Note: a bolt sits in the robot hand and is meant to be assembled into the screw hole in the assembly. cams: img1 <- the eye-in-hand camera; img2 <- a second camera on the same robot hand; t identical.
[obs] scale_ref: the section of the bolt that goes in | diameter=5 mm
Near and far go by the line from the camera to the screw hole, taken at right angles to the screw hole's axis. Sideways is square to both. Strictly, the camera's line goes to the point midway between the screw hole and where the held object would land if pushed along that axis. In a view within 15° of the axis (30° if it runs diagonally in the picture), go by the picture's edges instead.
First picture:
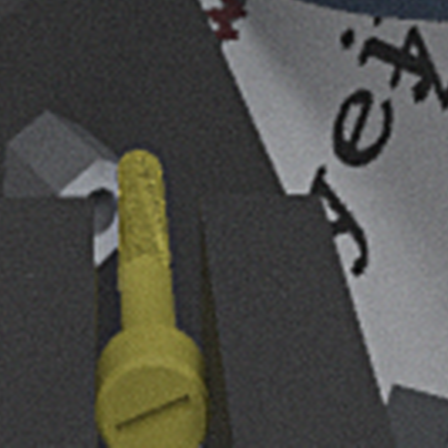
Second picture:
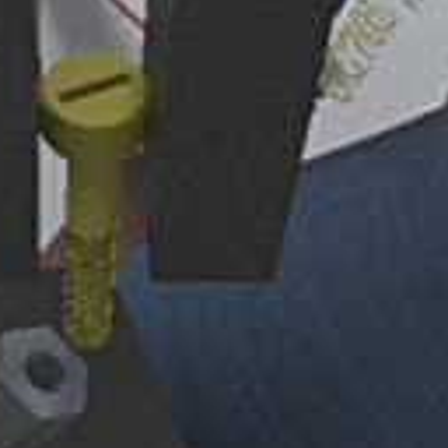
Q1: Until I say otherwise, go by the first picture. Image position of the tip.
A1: (139, 172)

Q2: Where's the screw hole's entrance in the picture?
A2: (97, 212)

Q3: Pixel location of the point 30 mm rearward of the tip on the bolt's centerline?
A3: (150, 360)

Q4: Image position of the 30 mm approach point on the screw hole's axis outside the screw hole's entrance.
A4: (267, 373)

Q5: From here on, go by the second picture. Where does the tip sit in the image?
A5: (87, 329)

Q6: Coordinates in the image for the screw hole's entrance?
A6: (44, 371)

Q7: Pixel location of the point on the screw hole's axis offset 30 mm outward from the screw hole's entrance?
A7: (211, 217)

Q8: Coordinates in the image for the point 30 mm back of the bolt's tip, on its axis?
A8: (93, 141)

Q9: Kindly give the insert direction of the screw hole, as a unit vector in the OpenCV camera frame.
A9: [-0.51, 0.43, 0.75]

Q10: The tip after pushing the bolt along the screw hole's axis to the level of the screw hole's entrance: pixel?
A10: (73, 342)

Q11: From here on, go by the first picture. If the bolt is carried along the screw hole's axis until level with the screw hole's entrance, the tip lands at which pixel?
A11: (124, 159)

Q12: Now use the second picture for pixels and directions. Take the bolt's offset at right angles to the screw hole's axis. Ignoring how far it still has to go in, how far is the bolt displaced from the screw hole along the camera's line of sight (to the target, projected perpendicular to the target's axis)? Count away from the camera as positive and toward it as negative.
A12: +6 mm

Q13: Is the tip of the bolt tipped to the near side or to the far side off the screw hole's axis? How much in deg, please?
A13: Far side, 20.4°

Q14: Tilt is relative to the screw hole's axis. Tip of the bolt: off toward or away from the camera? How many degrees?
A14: Away, 20.4°

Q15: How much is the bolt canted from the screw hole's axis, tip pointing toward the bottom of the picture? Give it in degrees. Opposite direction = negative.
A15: 23.1

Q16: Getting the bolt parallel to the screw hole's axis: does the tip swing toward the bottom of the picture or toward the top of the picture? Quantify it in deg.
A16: Up, 23.1°
